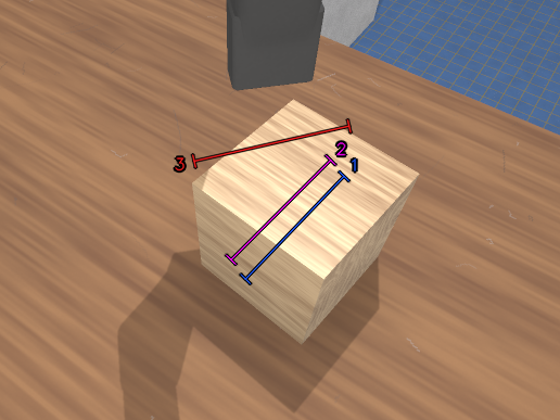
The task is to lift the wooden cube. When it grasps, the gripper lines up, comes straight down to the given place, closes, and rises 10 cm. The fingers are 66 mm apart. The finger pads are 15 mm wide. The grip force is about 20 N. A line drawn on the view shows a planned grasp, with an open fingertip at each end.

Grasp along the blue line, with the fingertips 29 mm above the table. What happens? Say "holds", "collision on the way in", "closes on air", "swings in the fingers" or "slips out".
holds
